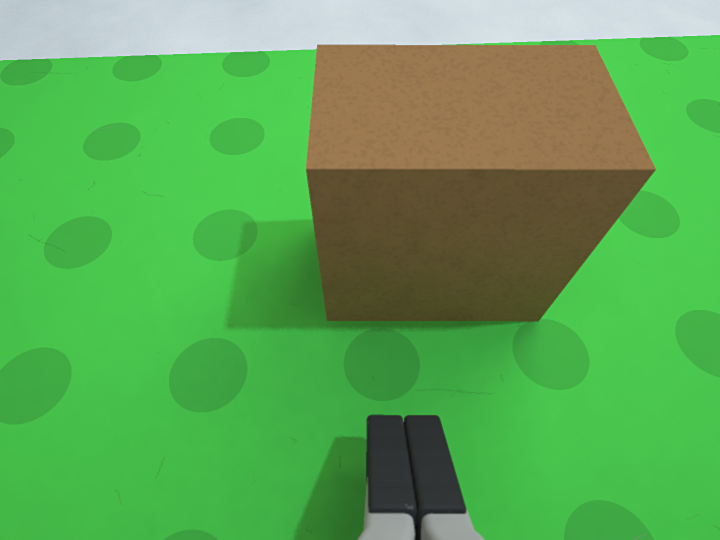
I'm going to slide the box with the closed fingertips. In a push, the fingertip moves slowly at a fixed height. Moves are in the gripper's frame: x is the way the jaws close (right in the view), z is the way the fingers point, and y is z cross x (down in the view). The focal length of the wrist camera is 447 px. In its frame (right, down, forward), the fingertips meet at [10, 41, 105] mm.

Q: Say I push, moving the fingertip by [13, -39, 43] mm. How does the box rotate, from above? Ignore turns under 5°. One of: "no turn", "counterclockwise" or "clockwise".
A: no turn

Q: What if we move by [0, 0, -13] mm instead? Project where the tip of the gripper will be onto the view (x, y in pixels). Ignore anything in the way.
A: [407, 484]

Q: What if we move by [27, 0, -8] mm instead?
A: [529, 469]

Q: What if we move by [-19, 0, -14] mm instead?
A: [313, 486]
